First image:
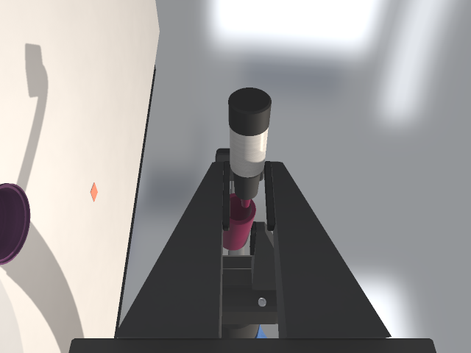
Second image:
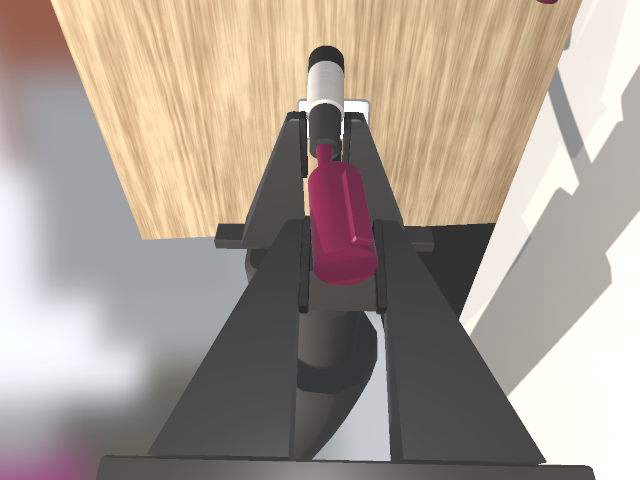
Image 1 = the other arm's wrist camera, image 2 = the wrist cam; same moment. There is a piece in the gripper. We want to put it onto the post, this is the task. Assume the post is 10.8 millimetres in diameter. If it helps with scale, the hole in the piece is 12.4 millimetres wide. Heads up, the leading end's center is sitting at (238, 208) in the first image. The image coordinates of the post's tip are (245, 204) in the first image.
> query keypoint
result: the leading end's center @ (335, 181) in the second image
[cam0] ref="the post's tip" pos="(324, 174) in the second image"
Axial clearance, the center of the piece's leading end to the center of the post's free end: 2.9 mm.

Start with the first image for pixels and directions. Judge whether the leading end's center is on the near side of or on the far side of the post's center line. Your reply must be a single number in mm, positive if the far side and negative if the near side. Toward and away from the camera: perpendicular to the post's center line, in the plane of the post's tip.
0
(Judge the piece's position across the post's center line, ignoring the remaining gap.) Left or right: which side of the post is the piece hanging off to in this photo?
left
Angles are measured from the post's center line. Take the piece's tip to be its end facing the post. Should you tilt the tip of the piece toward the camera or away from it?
away
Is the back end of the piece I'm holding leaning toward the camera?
No.
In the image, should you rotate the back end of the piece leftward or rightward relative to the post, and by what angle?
Rightward, 5°
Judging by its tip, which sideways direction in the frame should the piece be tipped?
Left
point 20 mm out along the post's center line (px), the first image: (244, 228)
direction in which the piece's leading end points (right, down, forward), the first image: [0.08, -0.55, -0.83]
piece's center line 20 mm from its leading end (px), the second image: (341, 232)
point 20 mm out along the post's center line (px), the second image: (323, 229)
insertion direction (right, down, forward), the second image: [0.02, -0.84, 0.54]
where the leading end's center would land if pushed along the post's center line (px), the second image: (335, 174)
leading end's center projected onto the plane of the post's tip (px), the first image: (238, 204)
